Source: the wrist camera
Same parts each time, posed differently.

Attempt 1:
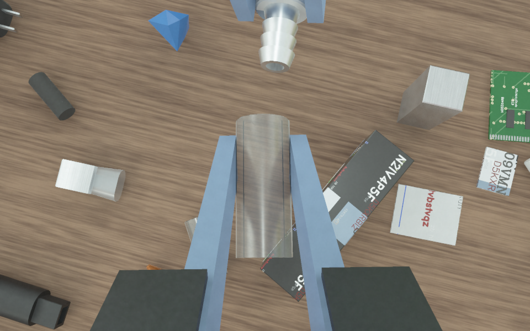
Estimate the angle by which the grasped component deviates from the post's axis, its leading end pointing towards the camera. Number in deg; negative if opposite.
-1

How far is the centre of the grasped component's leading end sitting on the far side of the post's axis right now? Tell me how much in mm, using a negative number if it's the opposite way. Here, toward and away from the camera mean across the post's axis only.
-0.8

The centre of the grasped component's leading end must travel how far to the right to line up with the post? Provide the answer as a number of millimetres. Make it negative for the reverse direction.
1.8

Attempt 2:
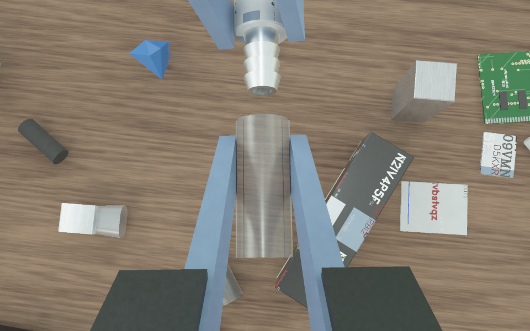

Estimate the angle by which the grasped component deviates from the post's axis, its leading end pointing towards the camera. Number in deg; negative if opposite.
0

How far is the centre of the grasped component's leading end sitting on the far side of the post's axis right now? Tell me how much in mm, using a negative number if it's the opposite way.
0.0

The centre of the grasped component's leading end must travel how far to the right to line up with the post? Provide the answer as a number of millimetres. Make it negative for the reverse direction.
0.0

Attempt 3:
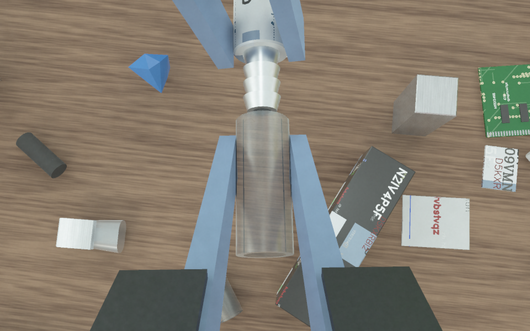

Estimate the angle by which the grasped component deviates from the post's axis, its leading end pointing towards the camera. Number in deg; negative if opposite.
-5

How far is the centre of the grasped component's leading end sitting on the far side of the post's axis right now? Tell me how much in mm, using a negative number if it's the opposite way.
2.1

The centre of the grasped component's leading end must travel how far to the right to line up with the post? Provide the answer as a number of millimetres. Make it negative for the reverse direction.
-0.1

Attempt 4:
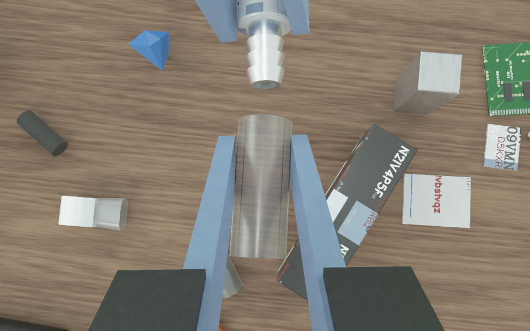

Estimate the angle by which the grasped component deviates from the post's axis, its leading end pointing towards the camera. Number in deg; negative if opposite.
0

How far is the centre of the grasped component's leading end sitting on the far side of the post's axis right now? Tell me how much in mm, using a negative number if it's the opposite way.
3.7

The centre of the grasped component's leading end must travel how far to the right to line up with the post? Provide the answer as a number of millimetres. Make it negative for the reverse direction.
0.2

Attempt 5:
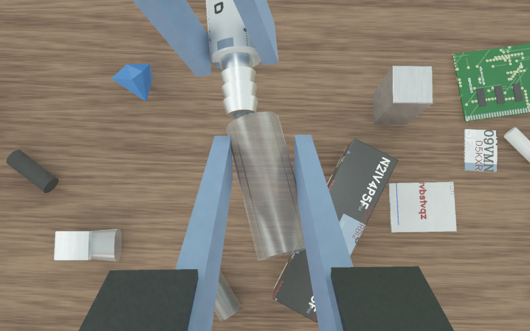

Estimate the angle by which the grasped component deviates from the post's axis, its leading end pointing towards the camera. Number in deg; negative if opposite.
-2

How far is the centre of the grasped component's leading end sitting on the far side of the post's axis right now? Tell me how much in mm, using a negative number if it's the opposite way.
-6.3

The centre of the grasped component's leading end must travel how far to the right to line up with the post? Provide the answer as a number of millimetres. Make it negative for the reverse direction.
-3.5

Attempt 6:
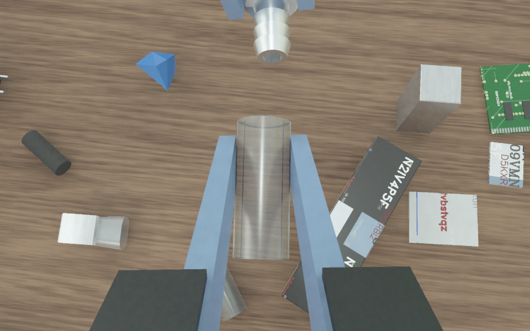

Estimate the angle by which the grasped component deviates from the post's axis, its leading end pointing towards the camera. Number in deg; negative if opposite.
8

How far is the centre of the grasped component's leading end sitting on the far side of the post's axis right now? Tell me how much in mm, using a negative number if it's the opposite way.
5.2

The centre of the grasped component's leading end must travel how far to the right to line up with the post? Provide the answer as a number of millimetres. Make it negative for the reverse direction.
3.2

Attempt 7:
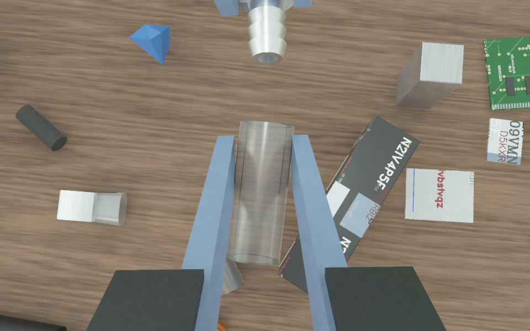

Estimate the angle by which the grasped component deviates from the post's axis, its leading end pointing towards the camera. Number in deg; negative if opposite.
11

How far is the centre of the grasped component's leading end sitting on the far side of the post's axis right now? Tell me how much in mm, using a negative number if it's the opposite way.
6.3

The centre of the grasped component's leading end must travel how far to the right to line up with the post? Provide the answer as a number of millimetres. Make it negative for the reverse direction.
0.3

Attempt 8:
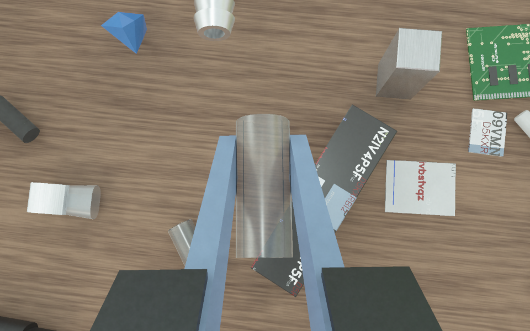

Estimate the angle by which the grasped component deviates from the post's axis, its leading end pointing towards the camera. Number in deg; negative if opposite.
0

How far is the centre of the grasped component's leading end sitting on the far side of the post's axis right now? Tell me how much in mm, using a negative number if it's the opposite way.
17.2

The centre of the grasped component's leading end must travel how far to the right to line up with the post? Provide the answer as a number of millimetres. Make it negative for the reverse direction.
-16.0
